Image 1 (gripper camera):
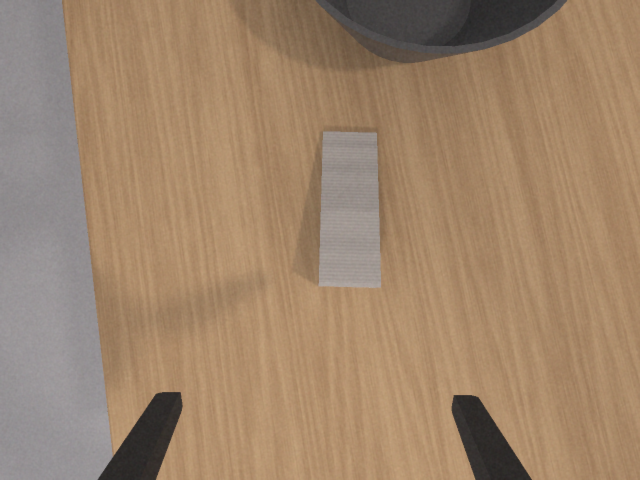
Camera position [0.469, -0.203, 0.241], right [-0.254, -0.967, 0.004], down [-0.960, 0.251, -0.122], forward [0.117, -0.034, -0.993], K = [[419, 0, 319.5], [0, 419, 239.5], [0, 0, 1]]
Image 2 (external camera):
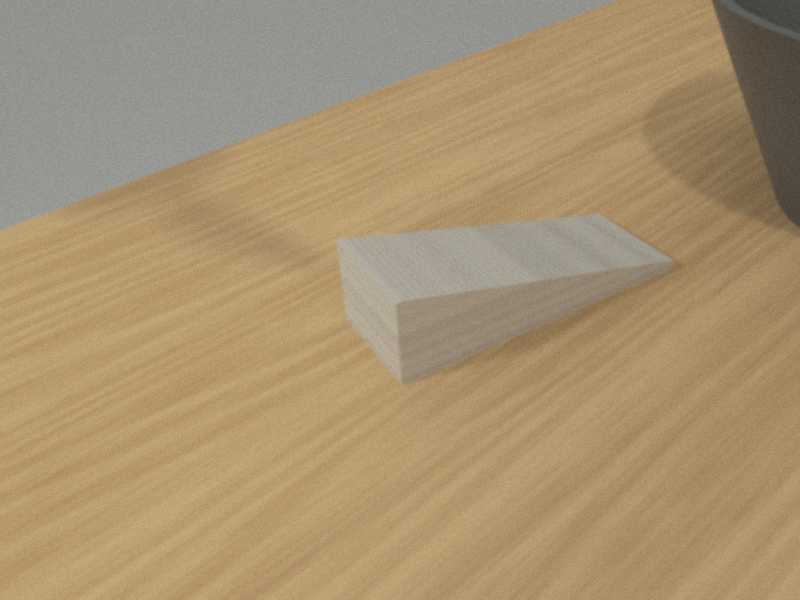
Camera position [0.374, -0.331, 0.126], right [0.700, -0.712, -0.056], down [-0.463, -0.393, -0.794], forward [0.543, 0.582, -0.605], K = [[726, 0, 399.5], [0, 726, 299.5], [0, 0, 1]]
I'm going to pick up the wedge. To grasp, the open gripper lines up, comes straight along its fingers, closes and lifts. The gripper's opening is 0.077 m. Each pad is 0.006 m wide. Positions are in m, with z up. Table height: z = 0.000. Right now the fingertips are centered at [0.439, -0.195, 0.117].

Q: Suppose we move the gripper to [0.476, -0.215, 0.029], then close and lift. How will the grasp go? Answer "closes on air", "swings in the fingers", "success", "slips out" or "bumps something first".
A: closes on air

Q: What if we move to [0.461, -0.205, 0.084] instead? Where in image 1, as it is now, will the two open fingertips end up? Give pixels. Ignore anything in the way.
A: [225, 309] and [433, 311]

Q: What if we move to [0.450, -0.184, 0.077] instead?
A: [181, 351] and [383, 353]
